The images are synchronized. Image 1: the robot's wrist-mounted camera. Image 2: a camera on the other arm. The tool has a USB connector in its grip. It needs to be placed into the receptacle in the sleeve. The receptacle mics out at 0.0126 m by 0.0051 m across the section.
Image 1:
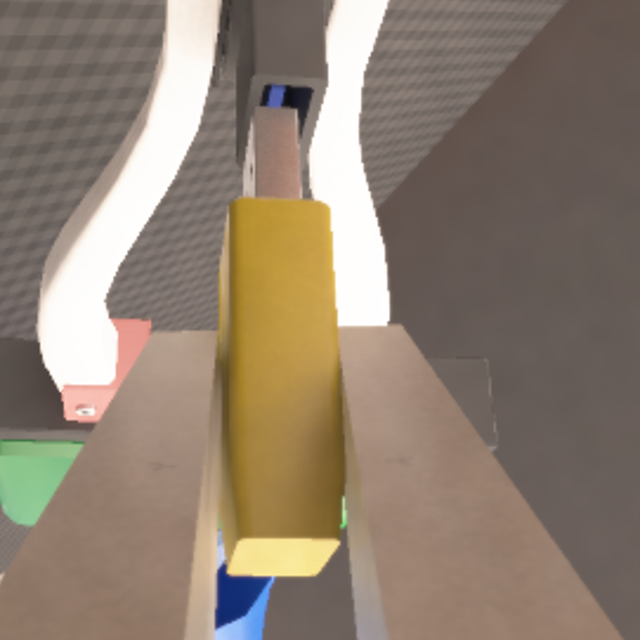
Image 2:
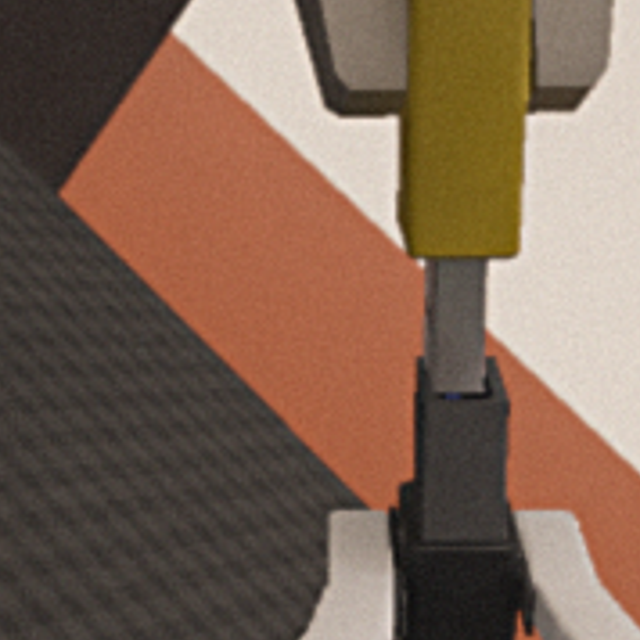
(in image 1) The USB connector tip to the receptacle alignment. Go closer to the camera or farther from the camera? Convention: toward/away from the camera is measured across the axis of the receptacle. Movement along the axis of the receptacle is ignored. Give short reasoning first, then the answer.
Image 1: tip at (268, 143), receptacle at (279, 126)
Image 2: tip at (452, 374), receptacle at (460, 378)
Let g be the gap along the axis, d the offset away from image 1's camera, and s the offset to the right in image 1
s ≈ -1.2 mm
In image 1 it looks 1.7 mm out along the axis: 0.78 g + 0.63 d = 1.7
In image 2 it looks 0.3 mm out along the axis: 0.96 g - 0.27 d + 0.07 s = 0.3
Solving: g = 0.9 mm, d = 1.6 mm
Answer: closer

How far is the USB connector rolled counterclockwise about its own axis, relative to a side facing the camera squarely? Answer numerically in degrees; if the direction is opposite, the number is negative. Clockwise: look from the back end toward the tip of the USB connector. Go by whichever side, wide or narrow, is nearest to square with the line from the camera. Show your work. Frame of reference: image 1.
Across its tip, its midline runs from (247, 142) to (289, 144)
Square to the camera, that would run from (247, 143) to (290, 142)
So it's rolled about 8° clockwise
Answer: -8

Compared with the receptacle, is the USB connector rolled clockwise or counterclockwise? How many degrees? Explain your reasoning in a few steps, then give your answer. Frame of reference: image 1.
Across its tip, its midline runs from (247, 142) to (289, 144)
Matched to the receptacle, that would run from (247, 141) to (289, 144)
So it's rolled about 1° counterclockwise
Answer: counterclockwise, 1 deg

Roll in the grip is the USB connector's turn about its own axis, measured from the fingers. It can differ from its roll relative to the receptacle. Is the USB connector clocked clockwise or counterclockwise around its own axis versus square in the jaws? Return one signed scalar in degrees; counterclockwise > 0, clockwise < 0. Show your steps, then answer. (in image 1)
Across its tip, its midline runs from (247, 142) to (289, 144)
Square in the fingers, that would run from (247, 143) to (290, 142)
So it's rolled about 8° clockwise
Answer: -8
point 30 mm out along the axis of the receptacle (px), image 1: (289, 388)
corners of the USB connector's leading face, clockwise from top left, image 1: (253, 104), (298, 106), (282, 177), (242, 175)
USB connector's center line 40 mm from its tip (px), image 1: (279, 509)
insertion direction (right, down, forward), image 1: [-0.01, -0.90, 0.43]
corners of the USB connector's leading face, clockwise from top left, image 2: (422, 356), (470, 356), (484, 393), (432, 394)
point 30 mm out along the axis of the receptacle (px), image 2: (471, 37)
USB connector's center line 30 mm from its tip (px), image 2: (462, 28)
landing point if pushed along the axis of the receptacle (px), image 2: (451, 383)
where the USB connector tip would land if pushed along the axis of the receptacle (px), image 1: (268, 136)

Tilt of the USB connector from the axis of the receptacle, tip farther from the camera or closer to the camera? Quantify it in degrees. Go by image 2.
0 deg
